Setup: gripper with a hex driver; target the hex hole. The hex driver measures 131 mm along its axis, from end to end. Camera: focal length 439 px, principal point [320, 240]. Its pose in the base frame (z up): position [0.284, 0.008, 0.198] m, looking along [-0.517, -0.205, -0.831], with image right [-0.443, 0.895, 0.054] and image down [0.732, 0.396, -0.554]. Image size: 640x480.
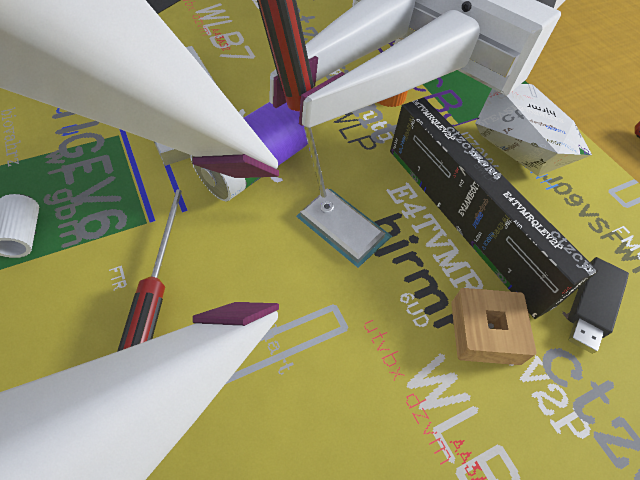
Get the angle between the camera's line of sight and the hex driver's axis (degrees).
44 deg
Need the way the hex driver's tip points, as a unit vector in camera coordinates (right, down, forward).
[0.17, 0.61, 0.78]
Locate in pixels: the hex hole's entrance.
[326, 206]
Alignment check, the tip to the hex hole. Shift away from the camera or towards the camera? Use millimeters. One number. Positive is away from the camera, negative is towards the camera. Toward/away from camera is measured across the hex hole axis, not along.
-2
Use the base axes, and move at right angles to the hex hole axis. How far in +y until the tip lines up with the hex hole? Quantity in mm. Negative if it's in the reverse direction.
2
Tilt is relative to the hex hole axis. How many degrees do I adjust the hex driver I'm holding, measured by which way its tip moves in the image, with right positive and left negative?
-8°
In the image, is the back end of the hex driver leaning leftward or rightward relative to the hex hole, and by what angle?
Leftward, 8°
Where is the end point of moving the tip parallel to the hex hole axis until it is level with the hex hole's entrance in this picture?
[324, 203]
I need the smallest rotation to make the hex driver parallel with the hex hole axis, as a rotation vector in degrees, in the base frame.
[-12, 4, 1]
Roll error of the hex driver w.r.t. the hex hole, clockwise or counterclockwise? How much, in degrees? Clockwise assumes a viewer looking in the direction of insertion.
Hard to tell from this view: probably between 20 deg clockwise and 29 deg counterclockwise. A closer look or another angle would help.
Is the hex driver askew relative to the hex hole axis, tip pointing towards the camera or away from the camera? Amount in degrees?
towards, 9 deg
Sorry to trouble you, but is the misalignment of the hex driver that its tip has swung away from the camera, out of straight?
No
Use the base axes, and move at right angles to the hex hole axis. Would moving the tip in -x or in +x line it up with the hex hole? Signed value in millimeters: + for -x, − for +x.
-1
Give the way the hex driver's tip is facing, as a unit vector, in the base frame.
[-0.03, 0.24, -0.97]
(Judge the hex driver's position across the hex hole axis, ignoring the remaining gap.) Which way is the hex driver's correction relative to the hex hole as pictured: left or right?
Right
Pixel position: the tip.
[324, 196]
